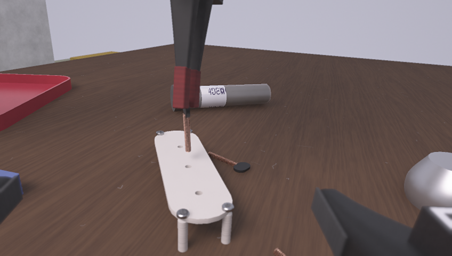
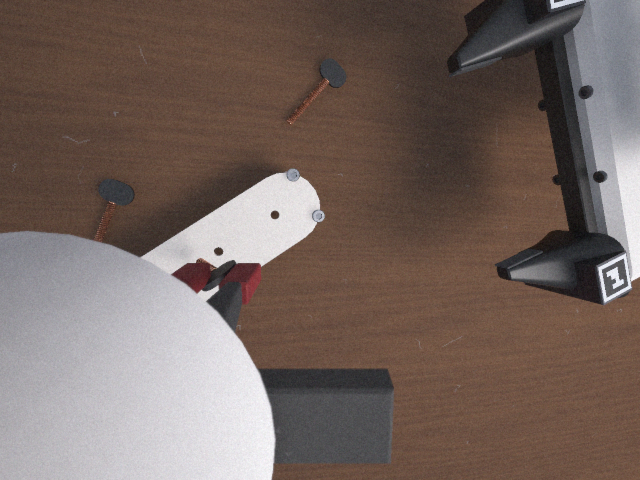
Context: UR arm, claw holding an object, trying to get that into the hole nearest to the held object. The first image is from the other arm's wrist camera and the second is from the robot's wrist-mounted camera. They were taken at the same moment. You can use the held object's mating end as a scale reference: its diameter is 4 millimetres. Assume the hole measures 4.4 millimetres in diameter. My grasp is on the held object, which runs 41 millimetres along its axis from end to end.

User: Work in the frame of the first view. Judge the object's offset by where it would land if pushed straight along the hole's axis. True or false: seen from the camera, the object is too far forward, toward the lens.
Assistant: False
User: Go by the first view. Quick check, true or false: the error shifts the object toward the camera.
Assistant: False
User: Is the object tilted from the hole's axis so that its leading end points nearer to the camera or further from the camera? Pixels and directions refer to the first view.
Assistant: Further
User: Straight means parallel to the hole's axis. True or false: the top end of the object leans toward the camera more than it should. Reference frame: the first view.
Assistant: True
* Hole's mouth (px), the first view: [188, 166]
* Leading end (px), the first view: [188, 150]
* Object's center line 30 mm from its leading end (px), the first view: [186, 113]
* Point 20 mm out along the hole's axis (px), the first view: [188, 138]
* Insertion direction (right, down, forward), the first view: [-0.05, 0.93, 0.35]
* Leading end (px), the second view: [200, 262]
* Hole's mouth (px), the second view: [218, 251]
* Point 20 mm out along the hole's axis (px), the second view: [216, 260]
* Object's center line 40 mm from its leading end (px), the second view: [222, 277]
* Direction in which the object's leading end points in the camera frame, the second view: [-0.49, -0.09, 0.86]
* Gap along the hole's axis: 7.6 mm
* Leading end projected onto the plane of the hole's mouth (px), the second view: [201, 258]
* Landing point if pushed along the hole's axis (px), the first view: [188, 160]
